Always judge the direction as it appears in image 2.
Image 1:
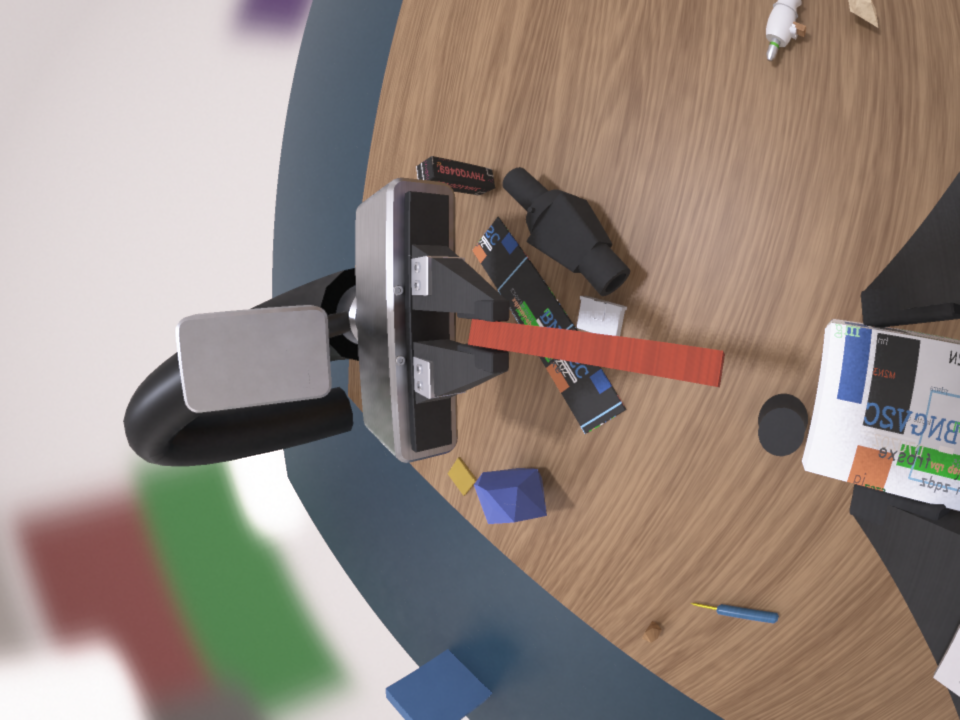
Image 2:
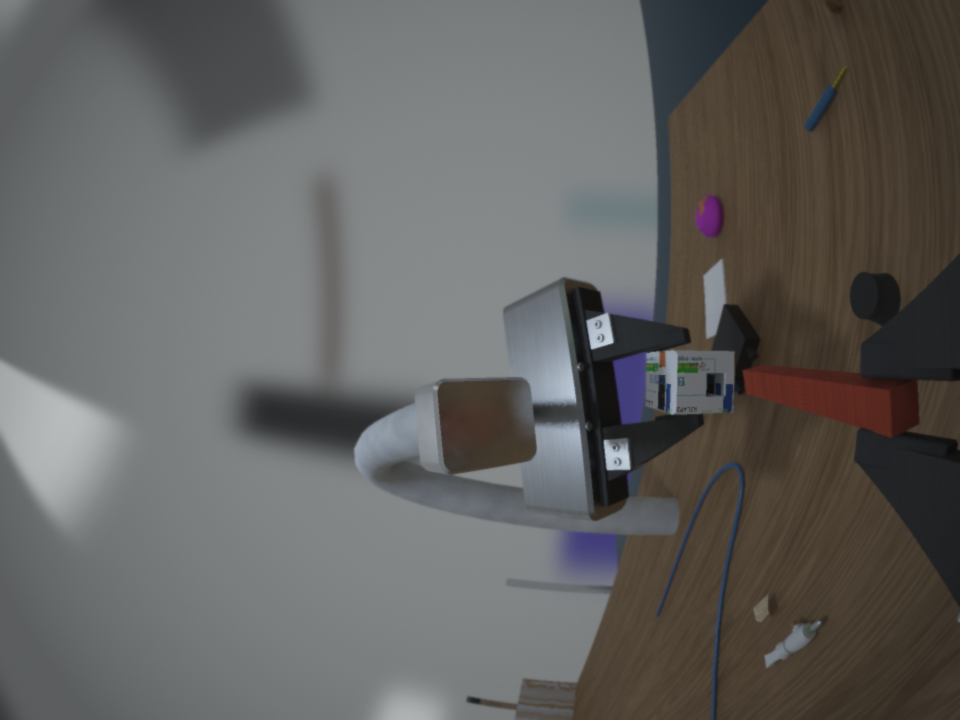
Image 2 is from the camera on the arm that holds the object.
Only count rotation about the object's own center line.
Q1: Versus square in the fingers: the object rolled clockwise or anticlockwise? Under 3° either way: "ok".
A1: Anticlockwise
